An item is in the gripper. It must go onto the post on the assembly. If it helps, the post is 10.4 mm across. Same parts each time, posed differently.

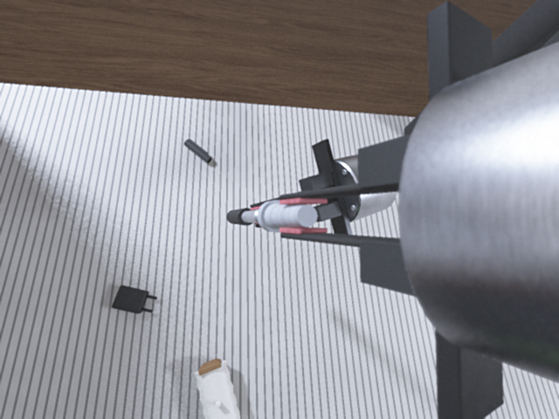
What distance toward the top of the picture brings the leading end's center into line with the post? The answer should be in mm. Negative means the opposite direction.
0
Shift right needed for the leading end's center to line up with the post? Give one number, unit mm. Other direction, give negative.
0

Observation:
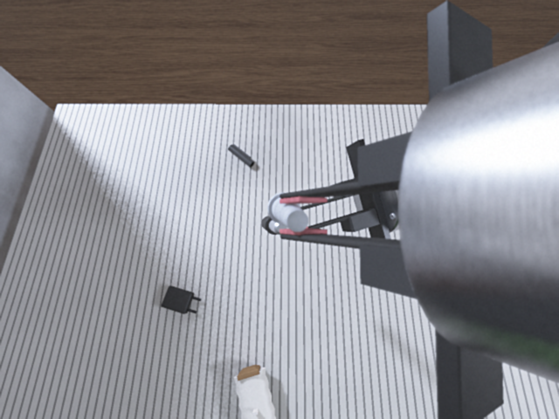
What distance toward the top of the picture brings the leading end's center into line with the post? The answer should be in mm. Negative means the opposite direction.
-14
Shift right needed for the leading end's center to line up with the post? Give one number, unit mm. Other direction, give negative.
1

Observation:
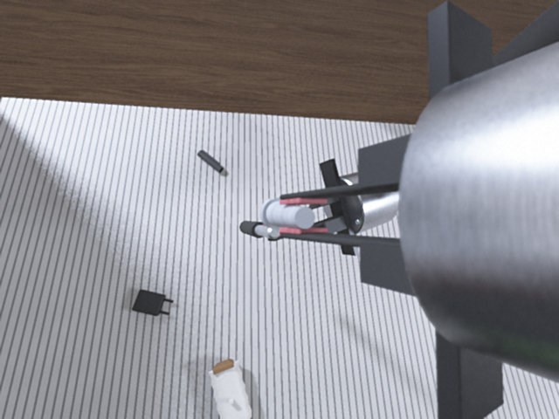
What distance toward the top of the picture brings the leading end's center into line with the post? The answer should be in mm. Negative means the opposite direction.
-16
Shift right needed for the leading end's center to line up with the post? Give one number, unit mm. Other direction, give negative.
13

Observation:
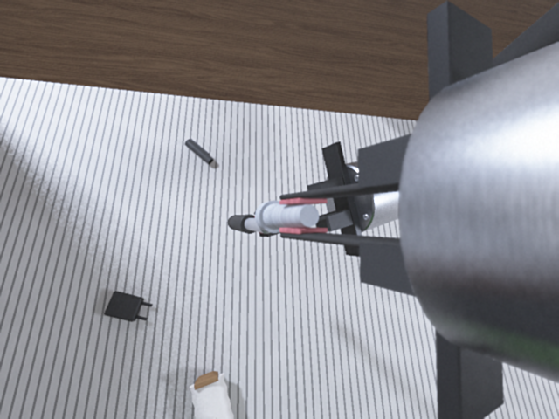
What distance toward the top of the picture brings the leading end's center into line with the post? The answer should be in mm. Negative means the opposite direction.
-6
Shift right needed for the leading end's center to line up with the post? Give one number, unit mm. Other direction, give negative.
0
